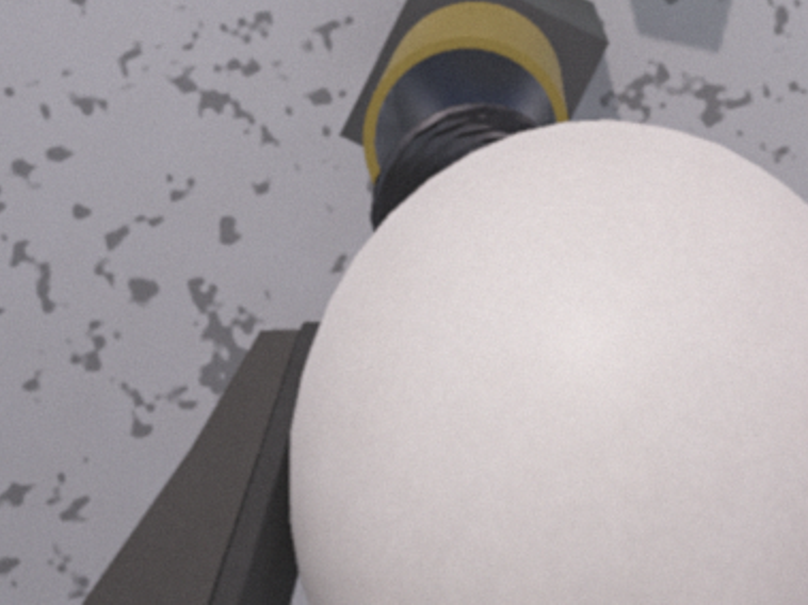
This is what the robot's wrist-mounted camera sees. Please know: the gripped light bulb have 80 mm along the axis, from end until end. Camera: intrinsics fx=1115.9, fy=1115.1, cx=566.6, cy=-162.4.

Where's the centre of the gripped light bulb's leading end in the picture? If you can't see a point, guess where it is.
(470, 197)
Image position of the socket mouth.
(466, 139)
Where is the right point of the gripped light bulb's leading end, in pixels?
(558, 201)
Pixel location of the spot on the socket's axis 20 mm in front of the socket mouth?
(459, 184)
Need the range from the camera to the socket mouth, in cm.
17.0 cm
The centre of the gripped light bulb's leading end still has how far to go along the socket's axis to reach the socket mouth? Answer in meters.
0.022 m
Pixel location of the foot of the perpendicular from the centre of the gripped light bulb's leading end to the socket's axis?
(459, 188)
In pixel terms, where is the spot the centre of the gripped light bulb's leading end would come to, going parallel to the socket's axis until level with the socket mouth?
(477, 147)
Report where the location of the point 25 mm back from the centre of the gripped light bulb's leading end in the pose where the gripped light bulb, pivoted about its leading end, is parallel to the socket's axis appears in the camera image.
(460, 280)
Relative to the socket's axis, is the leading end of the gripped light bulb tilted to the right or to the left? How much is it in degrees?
13° left
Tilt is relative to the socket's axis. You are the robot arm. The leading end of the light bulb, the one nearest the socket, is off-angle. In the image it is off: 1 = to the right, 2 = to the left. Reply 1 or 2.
2
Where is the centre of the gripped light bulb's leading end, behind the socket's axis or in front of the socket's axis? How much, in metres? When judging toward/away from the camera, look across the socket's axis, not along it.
0.001 m behind
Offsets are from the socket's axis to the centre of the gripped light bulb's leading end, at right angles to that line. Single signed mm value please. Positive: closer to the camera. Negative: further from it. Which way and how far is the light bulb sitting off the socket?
-1
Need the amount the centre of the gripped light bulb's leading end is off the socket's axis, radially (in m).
0.002
